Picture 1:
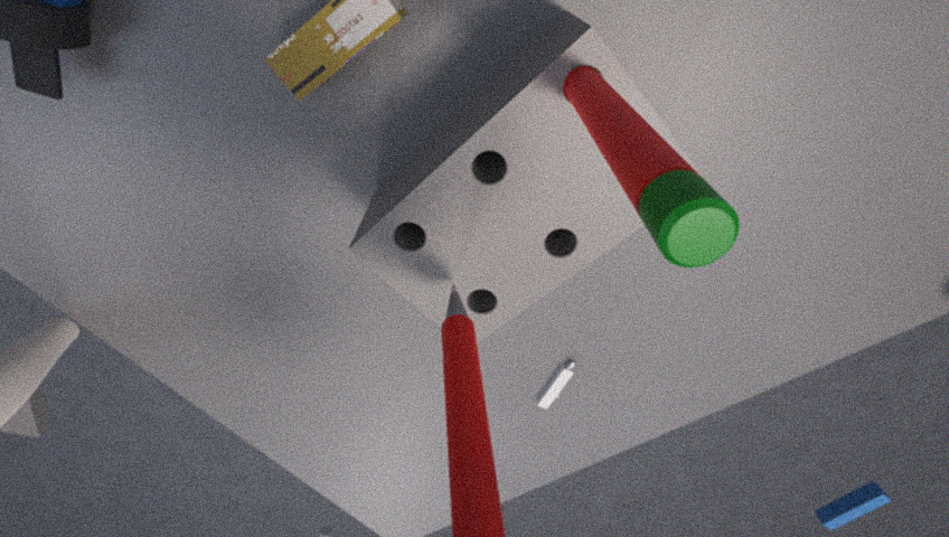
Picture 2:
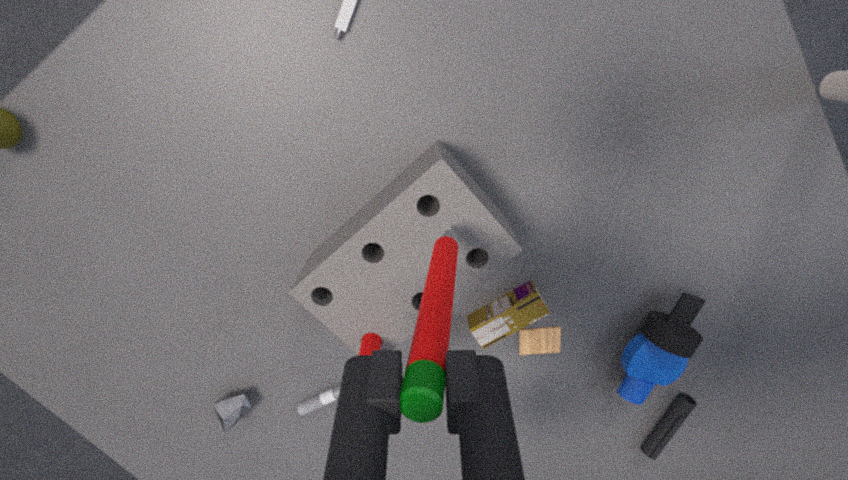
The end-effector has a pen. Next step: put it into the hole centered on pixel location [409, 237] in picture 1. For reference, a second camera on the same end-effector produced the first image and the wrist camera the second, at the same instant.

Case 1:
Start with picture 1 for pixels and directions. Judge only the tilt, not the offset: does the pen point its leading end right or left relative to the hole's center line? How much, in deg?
left, 6°
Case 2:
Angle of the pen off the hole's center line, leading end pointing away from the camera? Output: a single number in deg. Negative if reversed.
1
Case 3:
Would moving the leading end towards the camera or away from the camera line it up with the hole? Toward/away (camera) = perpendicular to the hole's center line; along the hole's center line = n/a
towards
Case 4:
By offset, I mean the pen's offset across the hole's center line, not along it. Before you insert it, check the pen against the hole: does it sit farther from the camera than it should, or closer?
Farther
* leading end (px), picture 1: [453, 285]
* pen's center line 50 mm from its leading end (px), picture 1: [463, 385]
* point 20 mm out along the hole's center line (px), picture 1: [401, 267]
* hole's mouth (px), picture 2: [477, 258]
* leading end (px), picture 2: [449, 227]
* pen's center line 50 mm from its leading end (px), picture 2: [441, 273]
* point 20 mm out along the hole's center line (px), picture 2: [482, 276]
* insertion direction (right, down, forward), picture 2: [0.00, -0.37, 0.93]
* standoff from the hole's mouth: 3.2 mm
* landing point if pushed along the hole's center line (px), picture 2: [448, 225]
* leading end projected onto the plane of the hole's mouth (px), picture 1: [454, 280]
